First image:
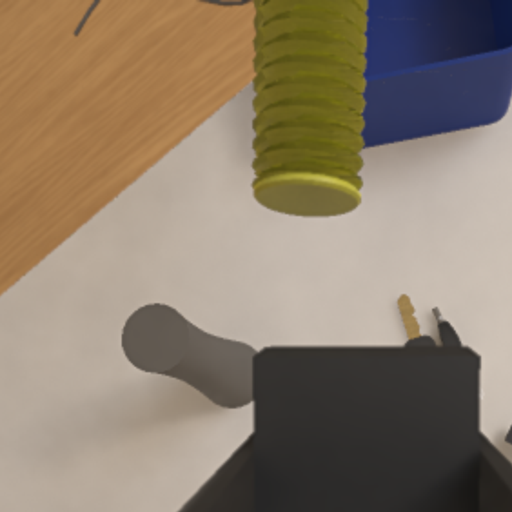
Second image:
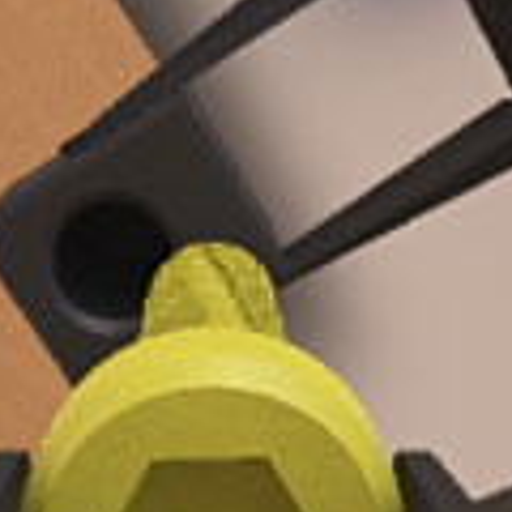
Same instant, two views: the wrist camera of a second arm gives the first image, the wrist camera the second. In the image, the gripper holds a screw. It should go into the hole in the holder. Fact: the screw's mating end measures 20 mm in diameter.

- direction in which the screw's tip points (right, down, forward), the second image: [-0.02, -0.28, 0.96]
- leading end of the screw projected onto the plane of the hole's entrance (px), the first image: [309, 351]
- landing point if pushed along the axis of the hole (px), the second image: [209, 274]
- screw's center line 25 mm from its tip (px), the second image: [212, 333]
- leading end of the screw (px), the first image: [307, 201]
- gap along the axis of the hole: 26.4 mm
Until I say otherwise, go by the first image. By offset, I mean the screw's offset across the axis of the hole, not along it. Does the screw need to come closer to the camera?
No.
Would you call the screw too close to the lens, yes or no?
Yes
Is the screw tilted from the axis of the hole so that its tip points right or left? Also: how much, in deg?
left, 2 degrees
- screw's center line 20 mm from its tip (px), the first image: [309, 85]
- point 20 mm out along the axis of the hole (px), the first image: [366, 255]
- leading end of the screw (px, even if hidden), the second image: [212, 303]
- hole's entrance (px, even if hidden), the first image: [367, 355]
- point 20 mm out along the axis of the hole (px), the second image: [106, 284]
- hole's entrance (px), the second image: [112, 263]
